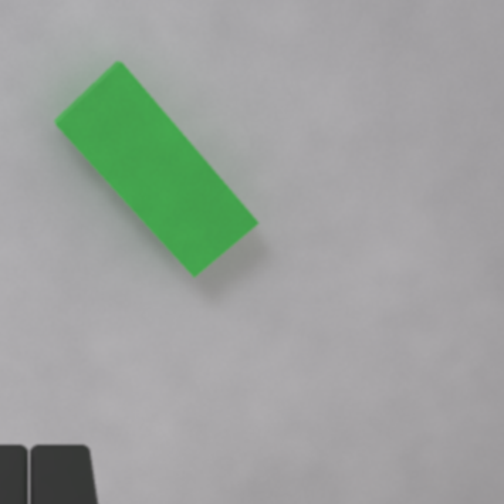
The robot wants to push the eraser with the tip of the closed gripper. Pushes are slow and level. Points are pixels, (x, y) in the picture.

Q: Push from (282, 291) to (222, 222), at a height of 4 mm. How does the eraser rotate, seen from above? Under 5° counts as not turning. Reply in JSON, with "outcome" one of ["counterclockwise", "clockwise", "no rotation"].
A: {"outcome": "no rotation"}
